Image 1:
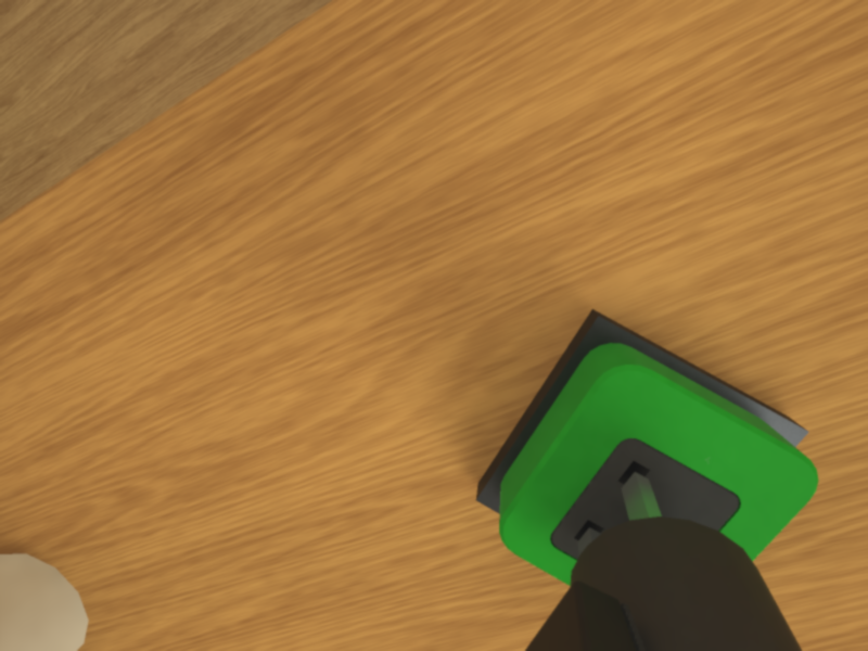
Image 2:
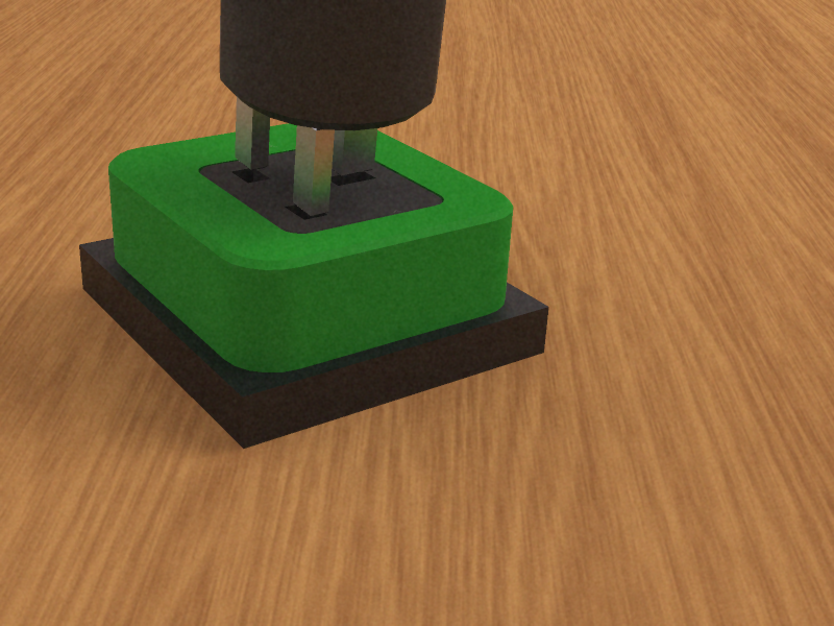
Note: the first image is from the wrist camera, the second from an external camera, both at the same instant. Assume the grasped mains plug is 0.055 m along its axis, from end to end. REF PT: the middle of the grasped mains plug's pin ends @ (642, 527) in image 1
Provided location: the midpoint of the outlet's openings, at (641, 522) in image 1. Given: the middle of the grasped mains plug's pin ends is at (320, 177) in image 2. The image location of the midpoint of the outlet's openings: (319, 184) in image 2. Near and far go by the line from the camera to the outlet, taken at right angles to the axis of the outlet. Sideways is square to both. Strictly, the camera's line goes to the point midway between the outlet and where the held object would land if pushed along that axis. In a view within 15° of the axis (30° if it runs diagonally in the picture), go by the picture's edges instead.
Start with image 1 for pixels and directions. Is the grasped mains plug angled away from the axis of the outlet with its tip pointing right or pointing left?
right
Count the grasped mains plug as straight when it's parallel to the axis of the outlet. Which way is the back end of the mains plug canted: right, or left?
It's canted left.
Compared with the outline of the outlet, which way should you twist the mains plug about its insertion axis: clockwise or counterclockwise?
Twist it clockwise.
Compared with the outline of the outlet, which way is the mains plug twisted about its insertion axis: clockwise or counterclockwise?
It's twisted counterclockwise.
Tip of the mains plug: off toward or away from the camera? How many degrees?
Toward, 3°
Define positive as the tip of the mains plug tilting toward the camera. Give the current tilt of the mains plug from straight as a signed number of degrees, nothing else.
3
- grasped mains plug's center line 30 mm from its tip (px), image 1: (672, 629)
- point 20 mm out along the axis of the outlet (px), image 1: (664, 577)
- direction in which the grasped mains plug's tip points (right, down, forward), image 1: [0.21, -0.31, 0.93]
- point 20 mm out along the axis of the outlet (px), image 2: (320, 86)
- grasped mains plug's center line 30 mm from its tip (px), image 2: (330, 30)
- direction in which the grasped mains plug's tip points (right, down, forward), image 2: [-0.10, 0.85, 0.52]
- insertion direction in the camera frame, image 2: [-0.04, 0.89, 0.45]
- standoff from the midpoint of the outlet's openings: 1.6 mm
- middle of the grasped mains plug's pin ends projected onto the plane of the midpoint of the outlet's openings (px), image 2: (320, 184)
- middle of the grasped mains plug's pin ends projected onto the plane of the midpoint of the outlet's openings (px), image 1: (641, 523)
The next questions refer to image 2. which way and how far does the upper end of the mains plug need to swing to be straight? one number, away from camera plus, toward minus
+5°
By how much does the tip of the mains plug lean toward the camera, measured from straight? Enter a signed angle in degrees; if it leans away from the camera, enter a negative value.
-5°
